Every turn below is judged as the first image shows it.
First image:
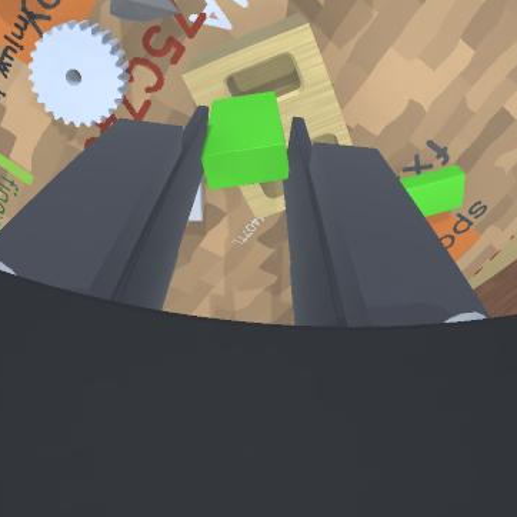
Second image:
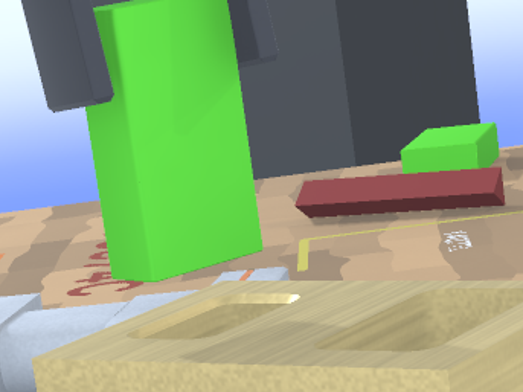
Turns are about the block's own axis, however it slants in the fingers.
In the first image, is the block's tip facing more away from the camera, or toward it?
away
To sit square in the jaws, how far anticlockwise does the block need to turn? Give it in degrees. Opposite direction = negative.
-16
